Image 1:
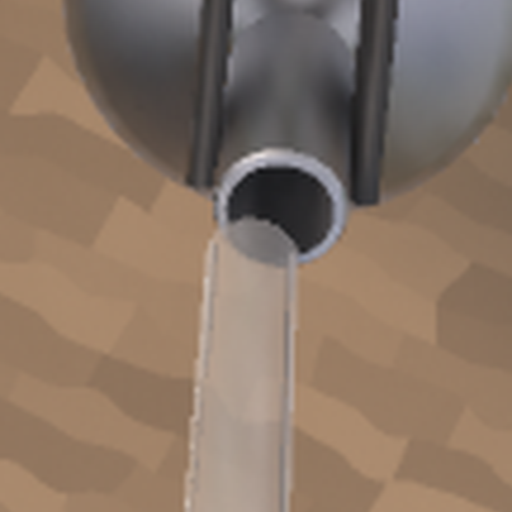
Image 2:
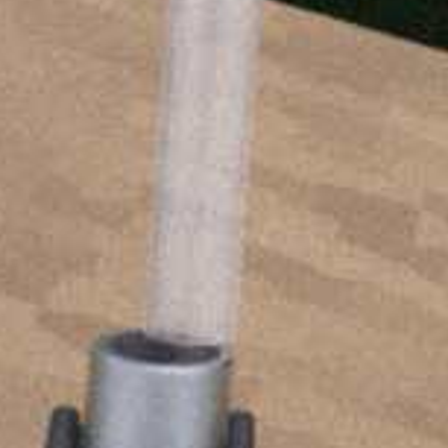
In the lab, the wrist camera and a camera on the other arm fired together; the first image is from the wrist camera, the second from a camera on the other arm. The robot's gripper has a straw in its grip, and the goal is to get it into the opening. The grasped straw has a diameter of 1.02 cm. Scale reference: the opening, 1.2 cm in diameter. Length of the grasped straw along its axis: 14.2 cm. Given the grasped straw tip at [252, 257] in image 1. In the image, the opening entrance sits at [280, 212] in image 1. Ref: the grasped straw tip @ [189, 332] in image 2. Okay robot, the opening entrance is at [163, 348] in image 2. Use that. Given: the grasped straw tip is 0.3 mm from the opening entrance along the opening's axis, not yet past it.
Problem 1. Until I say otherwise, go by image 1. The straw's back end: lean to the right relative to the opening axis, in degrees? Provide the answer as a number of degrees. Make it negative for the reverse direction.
1.0
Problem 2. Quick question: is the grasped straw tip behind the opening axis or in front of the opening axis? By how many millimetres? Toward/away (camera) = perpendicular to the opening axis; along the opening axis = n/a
Behind, 6 mm
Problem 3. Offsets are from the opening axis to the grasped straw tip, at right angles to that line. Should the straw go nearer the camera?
Yes
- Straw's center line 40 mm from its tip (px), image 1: [238, 488]
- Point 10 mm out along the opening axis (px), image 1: [276, 264]
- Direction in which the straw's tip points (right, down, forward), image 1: [0.00, -0.68, 0.73]
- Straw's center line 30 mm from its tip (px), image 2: [210, 57]
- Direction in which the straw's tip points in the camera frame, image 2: [-0.08, 1.00, 0.00]
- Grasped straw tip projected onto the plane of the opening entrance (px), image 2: [189, 334]
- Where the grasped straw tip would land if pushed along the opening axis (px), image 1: [252, 256]
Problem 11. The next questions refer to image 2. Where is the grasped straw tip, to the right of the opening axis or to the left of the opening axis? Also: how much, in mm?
Right, 3 mm
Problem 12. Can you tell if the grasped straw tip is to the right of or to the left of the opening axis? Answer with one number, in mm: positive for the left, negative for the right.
-3
